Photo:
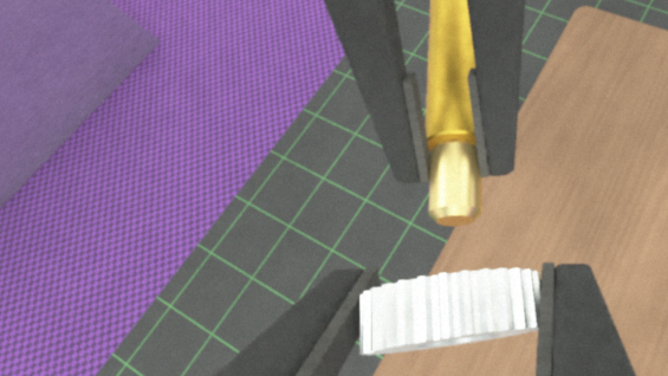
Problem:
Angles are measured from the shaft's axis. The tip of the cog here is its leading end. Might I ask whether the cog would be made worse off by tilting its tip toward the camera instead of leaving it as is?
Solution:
Yes
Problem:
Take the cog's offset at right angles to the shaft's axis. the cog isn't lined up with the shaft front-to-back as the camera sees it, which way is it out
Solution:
forward, toward the camera
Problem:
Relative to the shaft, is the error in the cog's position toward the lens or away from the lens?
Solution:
Toward the lens
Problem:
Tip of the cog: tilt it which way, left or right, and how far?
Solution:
4.1° to the right
